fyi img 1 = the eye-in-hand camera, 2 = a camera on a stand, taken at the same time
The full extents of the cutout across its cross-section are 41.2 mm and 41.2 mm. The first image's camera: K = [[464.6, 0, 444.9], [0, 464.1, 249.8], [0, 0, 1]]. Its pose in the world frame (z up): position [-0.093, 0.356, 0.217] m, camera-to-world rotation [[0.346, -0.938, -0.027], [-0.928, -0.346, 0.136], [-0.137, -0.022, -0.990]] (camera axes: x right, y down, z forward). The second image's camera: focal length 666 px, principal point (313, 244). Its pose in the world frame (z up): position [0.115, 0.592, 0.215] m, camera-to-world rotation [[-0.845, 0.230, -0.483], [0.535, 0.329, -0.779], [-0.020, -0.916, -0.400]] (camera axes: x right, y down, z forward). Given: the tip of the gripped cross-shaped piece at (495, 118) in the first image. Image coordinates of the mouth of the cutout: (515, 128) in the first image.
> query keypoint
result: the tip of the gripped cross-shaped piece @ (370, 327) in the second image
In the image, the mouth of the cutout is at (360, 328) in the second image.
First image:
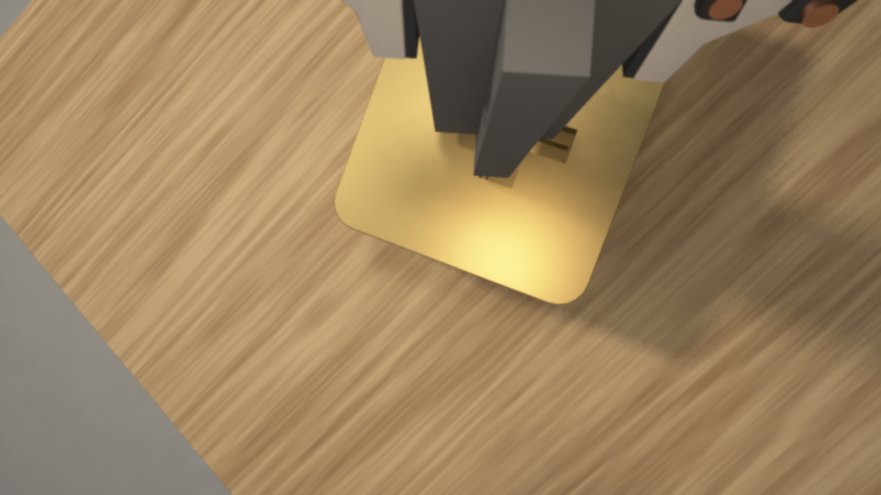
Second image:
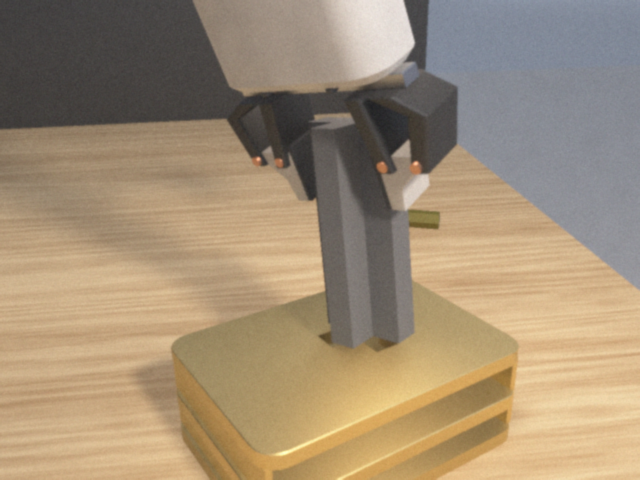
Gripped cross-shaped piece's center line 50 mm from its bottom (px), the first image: (513, 60)
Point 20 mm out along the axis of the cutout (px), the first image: (516, 110)
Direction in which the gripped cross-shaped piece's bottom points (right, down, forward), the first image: [0.02, -0.01, 1.00]
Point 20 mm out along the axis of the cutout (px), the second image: (361, 291)
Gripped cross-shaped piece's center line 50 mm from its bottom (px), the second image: (362, 225)
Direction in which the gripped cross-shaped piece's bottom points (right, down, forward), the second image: [0.10, 0.95, 0.31]
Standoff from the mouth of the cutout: 4.2 mm
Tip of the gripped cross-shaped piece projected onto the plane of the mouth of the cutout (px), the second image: (370, 335)
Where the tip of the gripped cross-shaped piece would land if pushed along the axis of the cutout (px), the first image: (495, 121)
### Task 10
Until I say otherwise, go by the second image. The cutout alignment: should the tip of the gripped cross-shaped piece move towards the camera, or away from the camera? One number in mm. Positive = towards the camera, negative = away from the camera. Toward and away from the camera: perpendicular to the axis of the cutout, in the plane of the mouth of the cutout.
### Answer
-6.1
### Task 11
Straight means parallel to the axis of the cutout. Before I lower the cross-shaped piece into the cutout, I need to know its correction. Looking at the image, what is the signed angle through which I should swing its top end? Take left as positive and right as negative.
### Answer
-5°
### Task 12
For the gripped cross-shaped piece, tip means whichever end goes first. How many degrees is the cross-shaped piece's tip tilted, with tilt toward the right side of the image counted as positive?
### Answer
5°
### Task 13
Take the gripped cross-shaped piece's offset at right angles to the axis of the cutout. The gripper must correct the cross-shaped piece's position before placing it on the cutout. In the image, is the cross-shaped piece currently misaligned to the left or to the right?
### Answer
To the right
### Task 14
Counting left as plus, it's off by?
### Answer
-4.4 mm
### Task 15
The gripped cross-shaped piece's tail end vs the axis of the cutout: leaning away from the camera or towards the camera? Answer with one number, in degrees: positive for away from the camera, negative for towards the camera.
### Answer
5
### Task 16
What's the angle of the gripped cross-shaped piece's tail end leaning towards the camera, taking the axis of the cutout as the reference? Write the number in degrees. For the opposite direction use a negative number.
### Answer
-5
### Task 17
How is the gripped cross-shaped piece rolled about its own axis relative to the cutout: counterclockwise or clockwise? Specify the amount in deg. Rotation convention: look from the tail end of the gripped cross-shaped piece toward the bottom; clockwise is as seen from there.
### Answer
Counterclockwise, 16°
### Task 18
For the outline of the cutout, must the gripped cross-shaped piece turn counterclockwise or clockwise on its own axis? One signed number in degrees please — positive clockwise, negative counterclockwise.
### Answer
16
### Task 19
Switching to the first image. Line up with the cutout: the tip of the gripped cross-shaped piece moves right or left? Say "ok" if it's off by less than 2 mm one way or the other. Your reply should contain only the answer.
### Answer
Right
